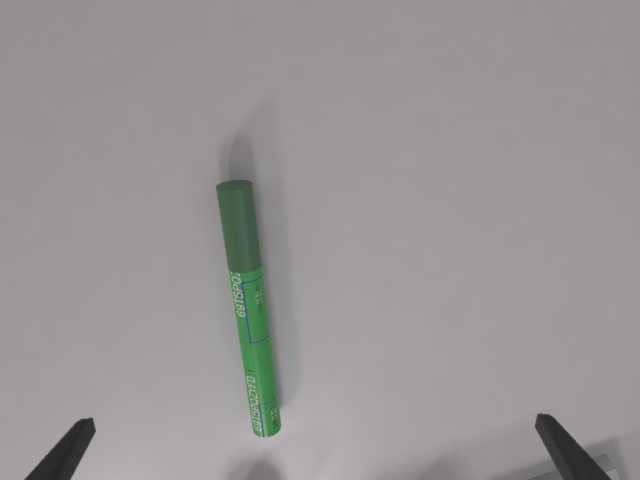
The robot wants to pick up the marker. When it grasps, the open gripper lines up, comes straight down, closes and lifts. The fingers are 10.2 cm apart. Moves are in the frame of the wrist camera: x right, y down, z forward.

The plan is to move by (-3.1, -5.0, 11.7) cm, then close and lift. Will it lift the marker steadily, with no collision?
Yes
